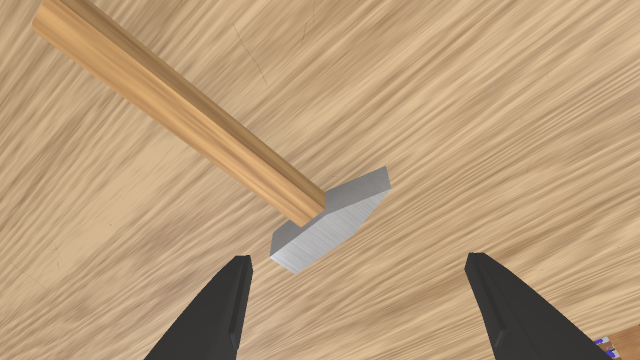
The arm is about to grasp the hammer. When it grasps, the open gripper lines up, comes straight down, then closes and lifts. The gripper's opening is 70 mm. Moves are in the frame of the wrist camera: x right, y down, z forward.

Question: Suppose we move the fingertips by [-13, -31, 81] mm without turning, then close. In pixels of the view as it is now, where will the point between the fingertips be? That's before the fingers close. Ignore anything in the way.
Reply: [318, 171]

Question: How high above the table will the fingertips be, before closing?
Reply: 7 mm

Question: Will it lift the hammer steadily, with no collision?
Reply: No.
